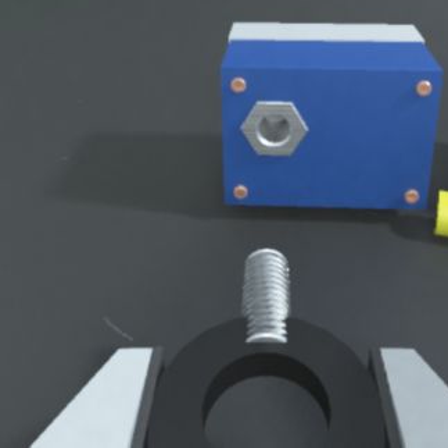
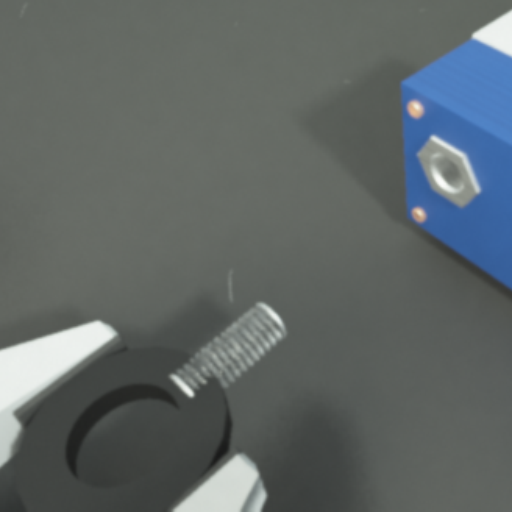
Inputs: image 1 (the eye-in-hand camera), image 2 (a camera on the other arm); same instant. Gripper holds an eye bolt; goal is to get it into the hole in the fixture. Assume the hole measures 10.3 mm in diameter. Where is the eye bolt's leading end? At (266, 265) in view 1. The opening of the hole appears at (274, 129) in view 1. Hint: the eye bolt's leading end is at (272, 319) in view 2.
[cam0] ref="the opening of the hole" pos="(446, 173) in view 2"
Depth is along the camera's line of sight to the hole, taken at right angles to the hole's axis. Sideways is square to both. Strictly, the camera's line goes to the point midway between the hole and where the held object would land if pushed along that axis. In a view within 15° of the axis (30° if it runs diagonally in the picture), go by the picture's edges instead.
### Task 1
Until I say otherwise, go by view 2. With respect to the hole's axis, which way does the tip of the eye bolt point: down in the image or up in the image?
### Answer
Up
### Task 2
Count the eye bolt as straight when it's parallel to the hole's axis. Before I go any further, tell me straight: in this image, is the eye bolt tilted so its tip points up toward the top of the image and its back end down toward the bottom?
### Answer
Yes
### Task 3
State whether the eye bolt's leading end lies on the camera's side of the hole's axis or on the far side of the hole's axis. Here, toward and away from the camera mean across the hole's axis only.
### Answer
Far side
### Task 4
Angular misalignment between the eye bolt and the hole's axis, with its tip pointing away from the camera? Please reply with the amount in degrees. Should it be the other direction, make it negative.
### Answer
0
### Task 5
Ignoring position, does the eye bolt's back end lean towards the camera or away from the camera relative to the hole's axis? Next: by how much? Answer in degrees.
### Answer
0 deg
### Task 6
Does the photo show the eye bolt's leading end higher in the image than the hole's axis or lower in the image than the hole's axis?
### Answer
Lower
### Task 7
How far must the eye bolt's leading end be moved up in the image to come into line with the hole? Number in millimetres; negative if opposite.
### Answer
2.7
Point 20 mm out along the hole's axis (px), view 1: (271, 162)
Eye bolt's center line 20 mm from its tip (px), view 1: (266, 339)
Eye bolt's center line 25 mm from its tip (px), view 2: (176, 400)
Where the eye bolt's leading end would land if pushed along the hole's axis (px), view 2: (446, 186)
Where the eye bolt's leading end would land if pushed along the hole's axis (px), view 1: (274, 142)
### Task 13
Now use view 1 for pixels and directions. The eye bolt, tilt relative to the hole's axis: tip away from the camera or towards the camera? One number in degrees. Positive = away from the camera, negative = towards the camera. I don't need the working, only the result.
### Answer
-1
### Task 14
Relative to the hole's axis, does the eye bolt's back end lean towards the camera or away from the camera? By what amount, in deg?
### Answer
1 deg away
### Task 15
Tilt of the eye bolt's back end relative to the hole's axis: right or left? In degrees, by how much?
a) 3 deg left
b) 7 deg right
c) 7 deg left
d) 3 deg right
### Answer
d
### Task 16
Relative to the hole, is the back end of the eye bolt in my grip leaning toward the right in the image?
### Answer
Yes
